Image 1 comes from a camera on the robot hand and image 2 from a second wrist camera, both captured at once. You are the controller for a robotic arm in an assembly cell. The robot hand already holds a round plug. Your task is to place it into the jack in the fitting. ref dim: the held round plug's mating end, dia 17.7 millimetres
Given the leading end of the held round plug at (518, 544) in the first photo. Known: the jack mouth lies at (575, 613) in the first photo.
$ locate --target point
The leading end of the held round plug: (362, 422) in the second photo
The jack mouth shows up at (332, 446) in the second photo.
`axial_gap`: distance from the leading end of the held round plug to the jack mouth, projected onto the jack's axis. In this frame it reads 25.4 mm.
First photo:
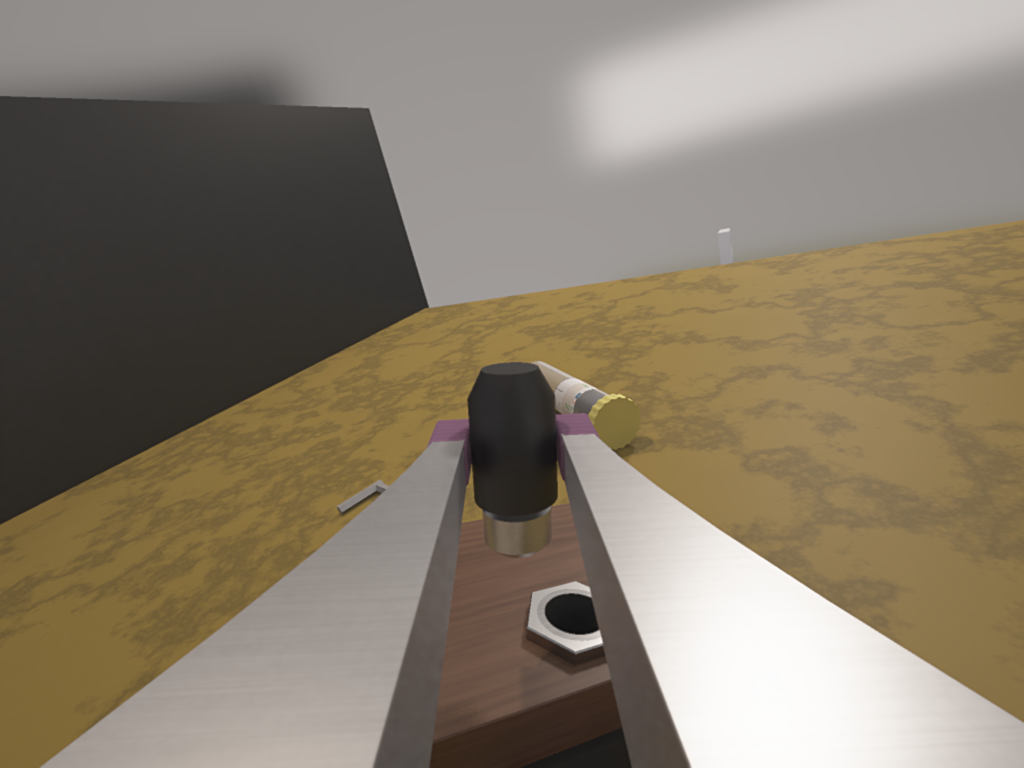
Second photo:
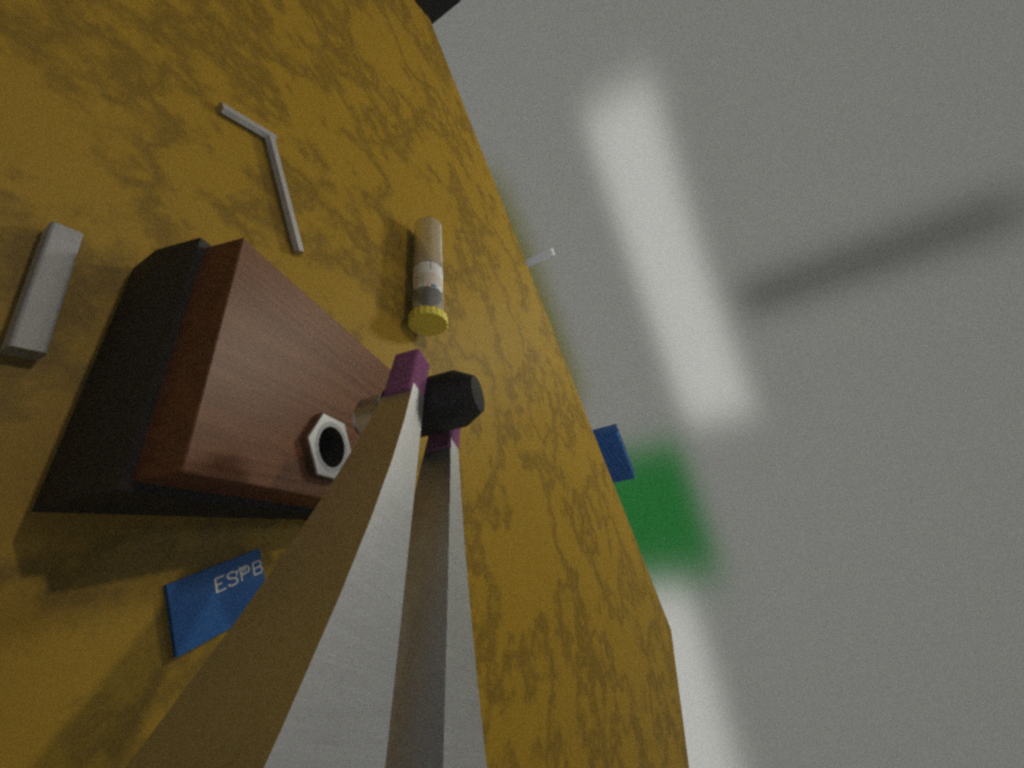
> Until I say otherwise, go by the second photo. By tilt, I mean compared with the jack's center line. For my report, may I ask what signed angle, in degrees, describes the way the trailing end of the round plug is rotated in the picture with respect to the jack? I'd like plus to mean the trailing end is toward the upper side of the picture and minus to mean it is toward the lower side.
+2.7°
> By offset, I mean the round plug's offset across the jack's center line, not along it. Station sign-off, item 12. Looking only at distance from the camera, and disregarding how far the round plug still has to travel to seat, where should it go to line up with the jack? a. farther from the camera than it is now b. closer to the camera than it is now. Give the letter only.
a
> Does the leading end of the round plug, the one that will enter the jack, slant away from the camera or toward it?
away
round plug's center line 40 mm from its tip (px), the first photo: (511, 397)
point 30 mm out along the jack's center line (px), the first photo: (581, 517)
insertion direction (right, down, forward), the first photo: [-0.02, 0.97, 0.24]
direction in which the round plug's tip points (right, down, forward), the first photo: [0.05, 0.97, 0.24]
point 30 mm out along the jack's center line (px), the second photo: (396, 434)
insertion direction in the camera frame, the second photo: [-0.97, 0.20, 0.12]
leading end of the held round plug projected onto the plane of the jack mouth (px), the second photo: (303, 434)
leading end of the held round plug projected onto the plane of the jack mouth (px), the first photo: (516, 628)
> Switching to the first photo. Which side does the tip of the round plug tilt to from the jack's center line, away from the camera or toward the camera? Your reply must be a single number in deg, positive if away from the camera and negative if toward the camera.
+0.5
